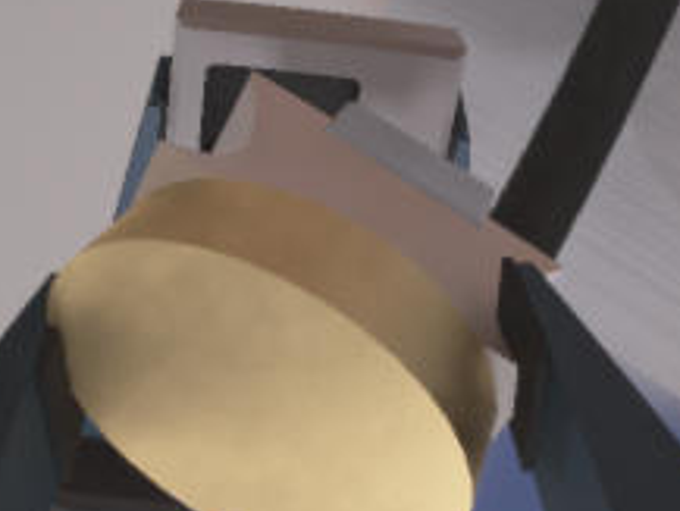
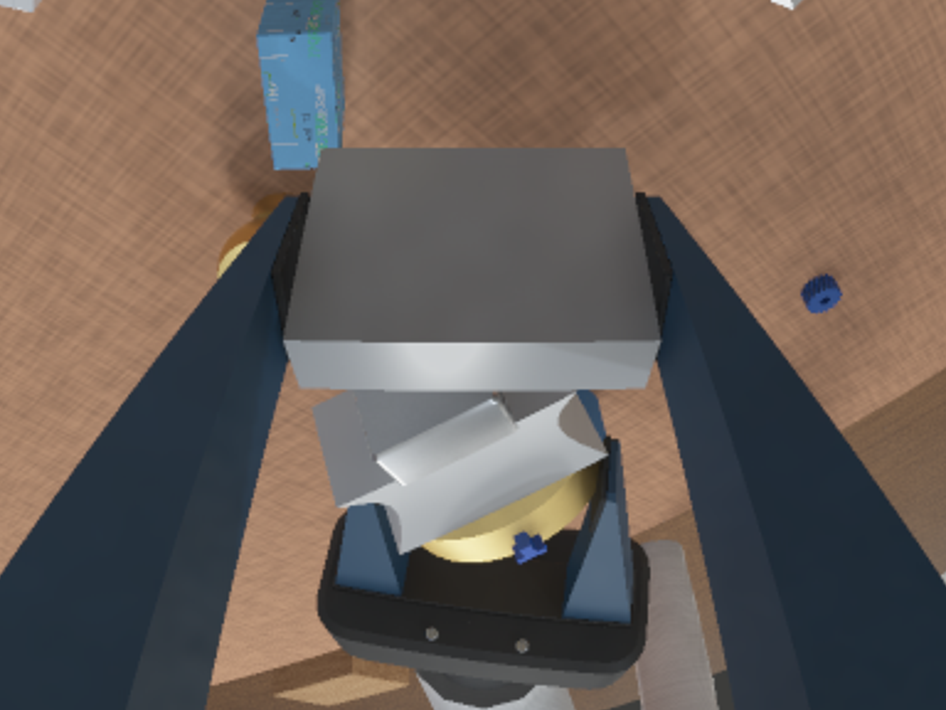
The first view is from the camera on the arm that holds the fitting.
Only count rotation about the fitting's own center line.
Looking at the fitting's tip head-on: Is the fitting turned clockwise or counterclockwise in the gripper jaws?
Counterclockwise
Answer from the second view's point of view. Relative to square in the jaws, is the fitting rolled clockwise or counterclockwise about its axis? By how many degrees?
Counterclockwise, 28°
